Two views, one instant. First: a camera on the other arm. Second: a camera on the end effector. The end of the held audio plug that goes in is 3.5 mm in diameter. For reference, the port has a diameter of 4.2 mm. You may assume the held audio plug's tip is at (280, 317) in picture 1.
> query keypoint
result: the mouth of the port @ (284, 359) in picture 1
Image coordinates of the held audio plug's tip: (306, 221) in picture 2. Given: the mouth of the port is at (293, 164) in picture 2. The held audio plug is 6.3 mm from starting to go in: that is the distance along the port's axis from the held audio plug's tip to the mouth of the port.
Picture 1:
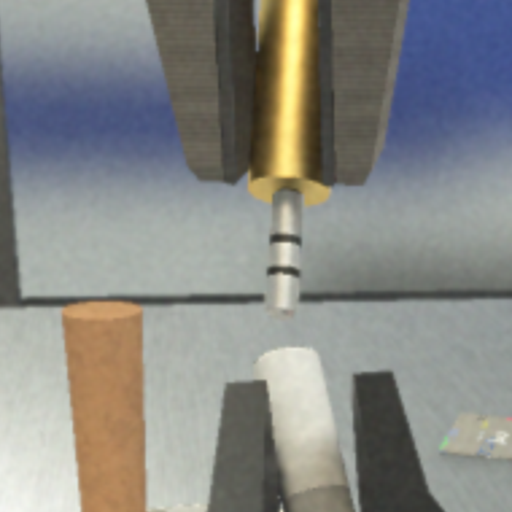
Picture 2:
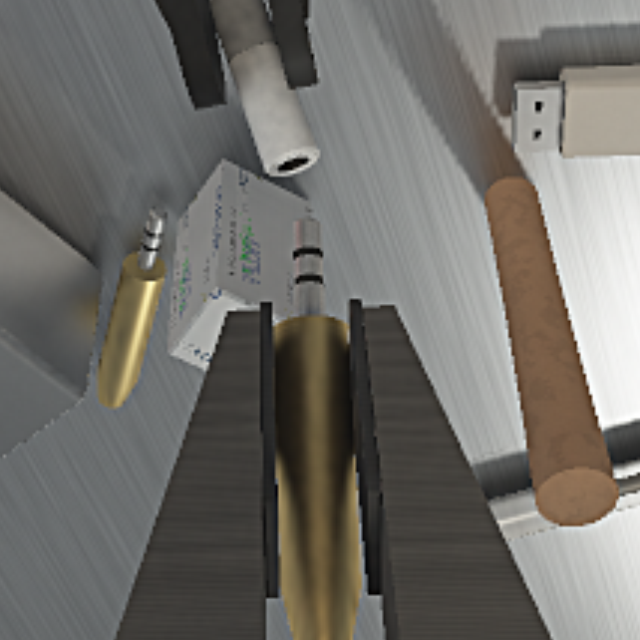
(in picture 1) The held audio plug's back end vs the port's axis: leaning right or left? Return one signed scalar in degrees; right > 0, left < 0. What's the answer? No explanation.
16
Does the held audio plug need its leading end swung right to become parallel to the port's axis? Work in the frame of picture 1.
yes
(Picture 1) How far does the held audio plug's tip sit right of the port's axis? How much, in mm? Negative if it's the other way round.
1
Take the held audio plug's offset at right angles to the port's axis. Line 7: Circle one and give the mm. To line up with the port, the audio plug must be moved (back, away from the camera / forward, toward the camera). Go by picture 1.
Forward, toward the camera, 4 mm
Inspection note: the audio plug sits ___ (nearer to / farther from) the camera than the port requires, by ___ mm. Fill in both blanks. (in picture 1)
Farther from, 4 mm
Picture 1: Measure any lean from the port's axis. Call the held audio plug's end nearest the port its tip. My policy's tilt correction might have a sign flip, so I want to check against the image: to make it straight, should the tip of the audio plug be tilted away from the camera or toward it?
The tip should be tilted toward the camera.
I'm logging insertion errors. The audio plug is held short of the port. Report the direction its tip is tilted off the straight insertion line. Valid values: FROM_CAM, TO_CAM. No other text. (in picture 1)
FROM_CAM
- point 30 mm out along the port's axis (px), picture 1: (227, 108)
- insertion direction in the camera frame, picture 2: [-0.31, -0.88, 0.35]
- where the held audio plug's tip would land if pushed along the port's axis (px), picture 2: (290, 175)
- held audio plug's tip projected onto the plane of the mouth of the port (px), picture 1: (293, 371)
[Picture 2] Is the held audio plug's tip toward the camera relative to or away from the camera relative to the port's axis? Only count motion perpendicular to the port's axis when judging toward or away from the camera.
away
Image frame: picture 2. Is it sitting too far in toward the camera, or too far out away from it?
Too far out away from it
